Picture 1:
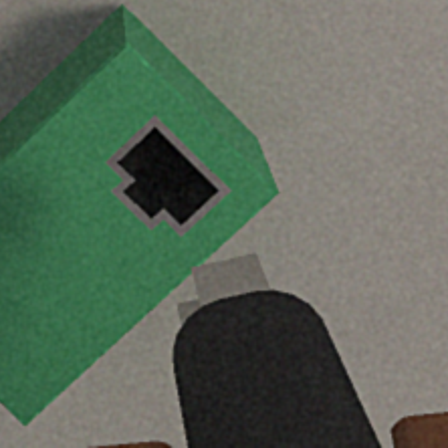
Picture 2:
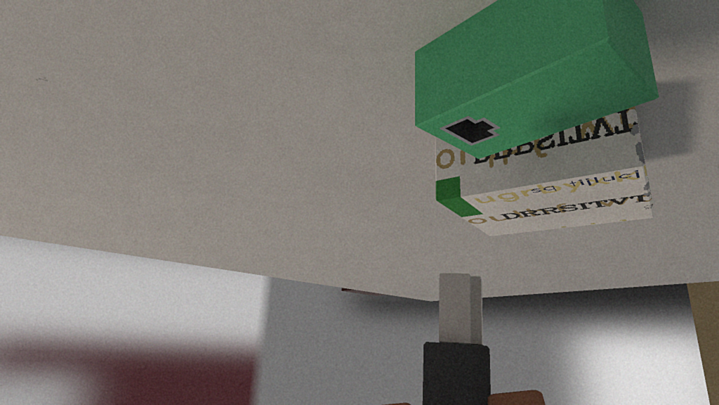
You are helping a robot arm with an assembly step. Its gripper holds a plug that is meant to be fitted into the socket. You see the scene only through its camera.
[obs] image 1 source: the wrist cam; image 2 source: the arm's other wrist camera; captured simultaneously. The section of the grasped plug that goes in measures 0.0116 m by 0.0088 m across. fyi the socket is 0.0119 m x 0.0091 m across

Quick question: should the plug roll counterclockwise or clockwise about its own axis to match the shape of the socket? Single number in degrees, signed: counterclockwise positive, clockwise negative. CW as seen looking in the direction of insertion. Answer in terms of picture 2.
+31
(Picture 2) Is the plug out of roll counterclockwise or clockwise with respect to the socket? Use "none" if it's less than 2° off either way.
clockwise
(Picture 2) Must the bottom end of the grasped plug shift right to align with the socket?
yes
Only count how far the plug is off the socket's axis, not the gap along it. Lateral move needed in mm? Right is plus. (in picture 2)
4.4 mm
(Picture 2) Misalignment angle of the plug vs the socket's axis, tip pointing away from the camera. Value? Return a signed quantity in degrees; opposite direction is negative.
-1
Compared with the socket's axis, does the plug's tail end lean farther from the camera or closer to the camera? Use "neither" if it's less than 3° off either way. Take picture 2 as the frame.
neither
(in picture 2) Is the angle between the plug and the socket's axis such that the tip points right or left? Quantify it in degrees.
right, 2°
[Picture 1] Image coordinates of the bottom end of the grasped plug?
(236, 314)
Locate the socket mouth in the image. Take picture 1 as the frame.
(168, 176)
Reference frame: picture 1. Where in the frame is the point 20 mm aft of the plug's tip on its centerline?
(269, 420)
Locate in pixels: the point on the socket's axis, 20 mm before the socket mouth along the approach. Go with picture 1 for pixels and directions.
(178, 237)
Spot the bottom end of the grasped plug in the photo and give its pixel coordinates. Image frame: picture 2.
(456, 277)
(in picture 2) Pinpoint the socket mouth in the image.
(469, 131)
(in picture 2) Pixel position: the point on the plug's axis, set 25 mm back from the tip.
(457, 392)
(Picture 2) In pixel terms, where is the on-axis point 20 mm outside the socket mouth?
(473, 204)
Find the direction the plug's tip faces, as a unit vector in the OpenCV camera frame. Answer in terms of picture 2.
[0.06, -0.95, 0.29]
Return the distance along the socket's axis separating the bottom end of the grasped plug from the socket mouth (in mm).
38.2 mm
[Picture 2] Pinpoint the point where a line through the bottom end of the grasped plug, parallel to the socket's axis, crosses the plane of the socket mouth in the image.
(452, 130)
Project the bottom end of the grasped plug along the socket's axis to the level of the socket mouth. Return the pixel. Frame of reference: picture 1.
(203, 179)
